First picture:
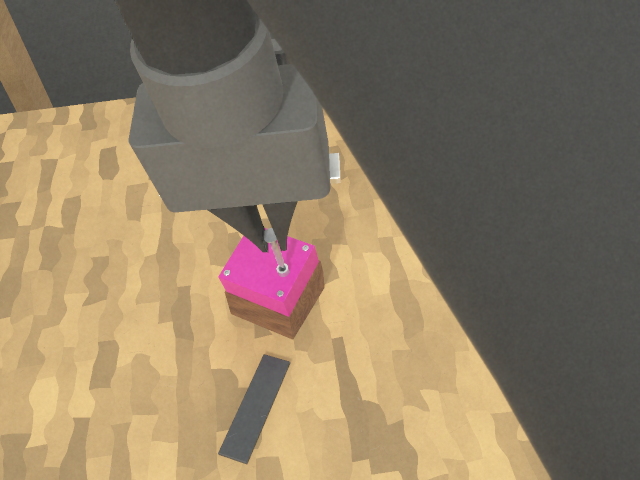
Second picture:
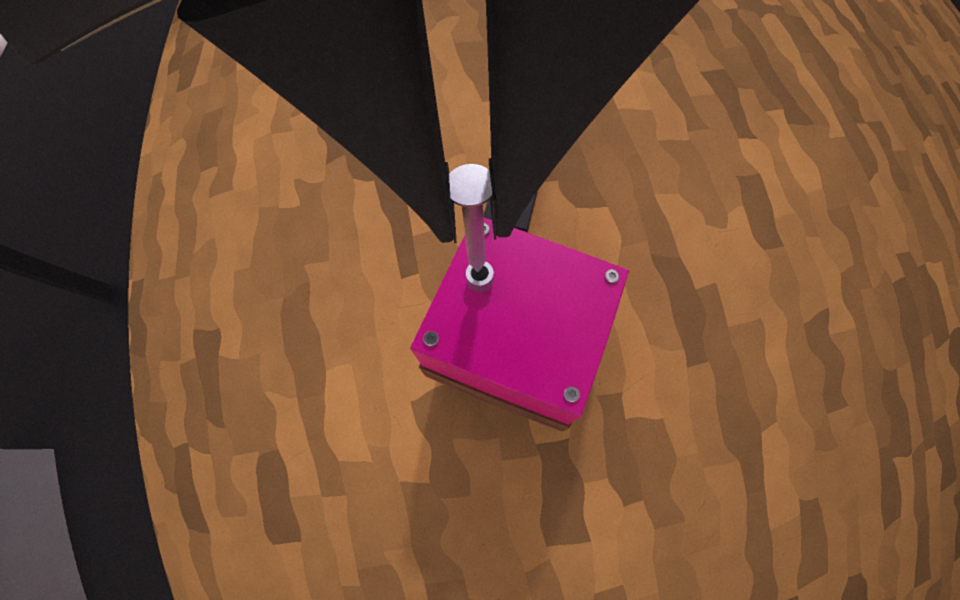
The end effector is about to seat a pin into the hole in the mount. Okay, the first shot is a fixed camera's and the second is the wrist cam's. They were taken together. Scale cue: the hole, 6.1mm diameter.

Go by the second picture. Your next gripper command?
It's lined up and straight, so slide it straight in.
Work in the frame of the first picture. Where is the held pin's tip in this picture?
[282, 267]
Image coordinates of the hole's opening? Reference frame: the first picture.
[282, 268]
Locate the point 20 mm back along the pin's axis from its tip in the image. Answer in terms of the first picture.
[278, 254]
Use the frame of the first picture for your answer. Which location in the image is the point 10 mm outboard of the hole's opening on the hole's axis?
[280, 261]
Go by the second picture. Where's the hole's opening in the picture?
[479, 272]
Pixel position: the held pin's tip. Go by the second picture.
[478, 271]
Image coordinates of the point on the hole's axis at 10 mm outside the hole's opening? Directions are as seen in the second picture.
[478, 259]
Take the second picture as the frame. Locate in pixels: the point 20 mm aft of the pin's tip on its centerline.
[475, 241]
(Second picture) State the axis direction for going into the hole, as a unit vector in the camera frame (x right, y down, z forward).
[0.03, 0.36, 0.93]
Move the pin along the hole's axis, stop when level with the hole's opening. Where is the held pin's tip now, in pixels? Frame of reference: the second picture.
[478, 272]
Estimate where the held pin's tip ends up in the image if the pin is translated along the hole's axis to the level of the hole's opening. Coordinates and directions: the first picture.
[282, 268]
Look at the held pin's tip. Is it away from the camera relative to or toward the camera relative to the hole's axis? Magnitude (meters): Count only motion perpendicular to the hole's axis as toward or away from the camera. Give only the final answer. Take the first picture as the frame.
0.000 m
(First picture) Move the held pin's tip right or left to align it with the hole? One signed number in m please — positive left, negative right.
0.000
